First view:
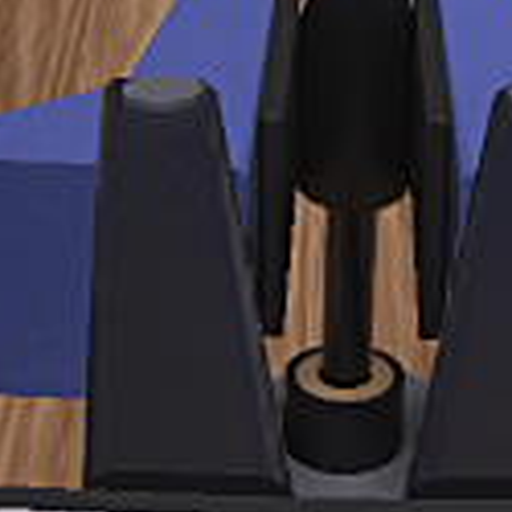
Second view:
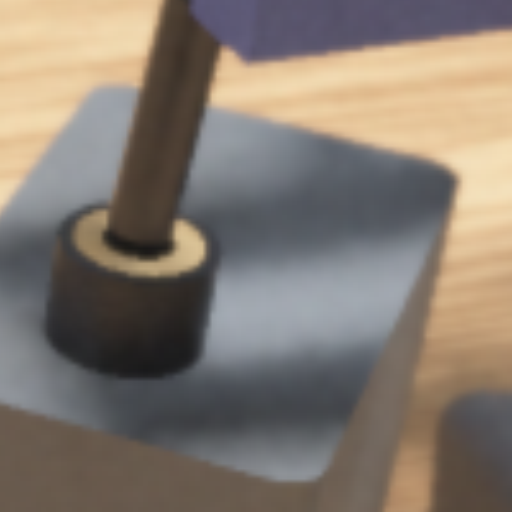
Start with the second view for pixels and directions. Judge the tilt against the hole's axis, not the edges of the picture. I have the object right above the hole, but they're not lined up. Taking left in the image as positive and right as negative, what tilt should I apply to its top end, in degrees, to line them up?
5°
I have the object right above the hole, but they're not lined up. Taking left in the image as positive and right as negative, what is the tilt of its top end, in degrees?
-5°
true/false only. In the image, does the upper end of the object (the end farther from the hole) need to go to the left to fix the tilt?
true
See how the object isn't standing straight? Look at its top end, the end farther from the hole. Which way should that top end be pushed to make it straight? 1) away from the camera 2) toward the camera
2
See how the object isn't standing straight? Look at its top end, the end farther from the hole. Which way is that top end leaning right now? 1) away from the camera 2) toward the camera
1
